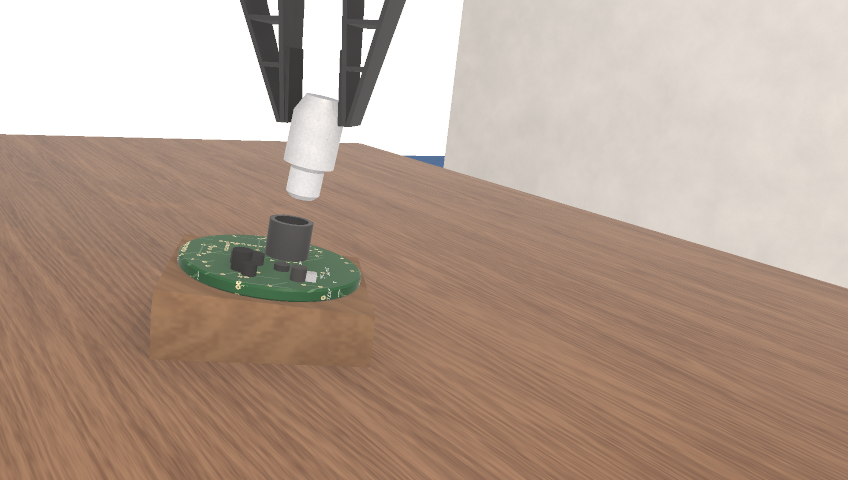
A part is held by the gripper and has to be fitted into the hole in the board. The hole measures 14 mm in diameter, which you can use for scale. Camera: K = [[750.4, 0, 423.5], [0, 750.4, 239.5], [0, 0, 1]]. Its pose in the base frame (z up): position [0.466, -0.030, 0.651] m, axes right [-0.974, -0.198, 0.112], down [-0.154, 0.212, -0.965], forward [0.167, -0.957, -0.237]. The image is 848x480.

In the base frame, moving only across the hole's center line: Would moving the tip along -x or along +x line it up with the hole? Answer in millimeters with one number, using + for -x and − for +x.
-3.1

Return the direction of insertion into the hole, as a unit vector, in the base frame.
[0.07, 0.03, -1.00]

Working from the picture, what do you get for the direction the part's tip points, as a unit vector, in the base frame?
[0.13, 0.02, -0.99]

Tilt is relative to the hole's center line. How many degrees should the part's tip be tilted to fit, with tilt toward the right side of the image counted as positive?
3°

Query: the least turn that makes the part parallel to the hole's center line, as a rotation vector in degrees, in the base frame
[0, 3, 0]

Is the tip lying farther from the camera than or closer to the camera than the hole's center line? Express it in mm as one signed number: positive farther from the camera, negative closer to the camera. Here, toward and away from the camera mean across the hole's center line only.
-2.1
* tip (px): (301, 197)
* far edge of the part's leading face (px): (302, 194)
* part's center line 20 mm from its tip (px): (311, 149)
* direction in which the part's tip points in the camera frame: [-0.24, 0.94, 0.24]
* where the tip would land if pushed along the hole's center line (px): (297, 222)
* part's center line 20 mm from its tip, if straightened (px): (309, 148)
